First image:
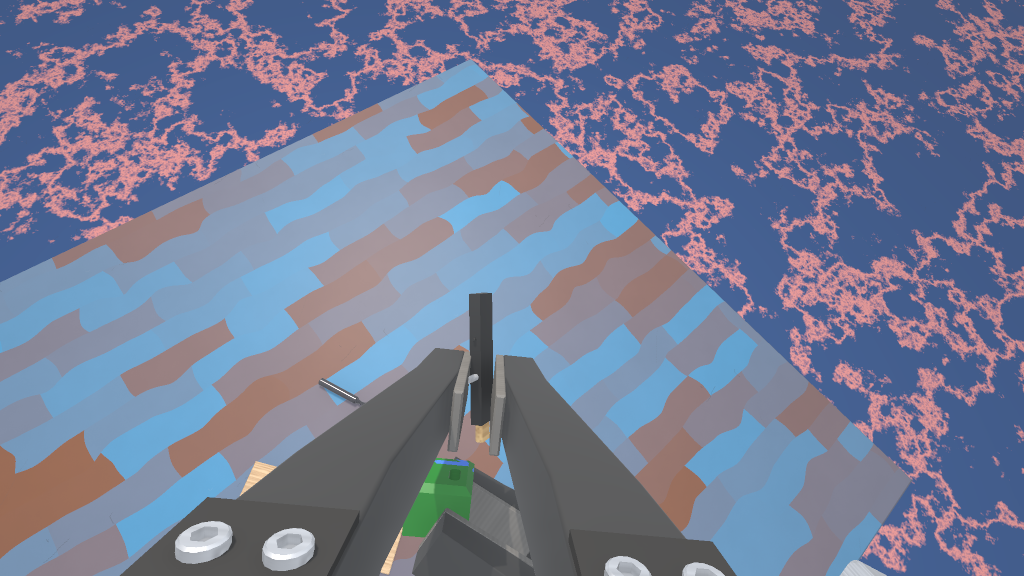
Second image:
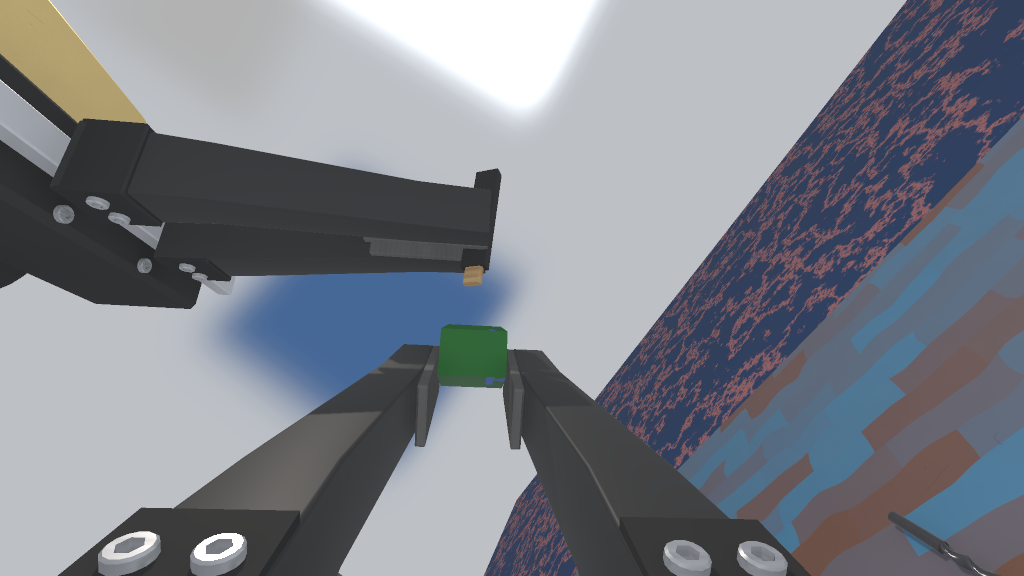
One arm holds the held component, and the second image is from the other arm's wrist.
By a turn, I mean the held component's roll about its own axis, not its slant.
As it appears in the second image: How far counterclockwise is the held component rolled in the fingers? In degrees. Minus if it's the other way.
26
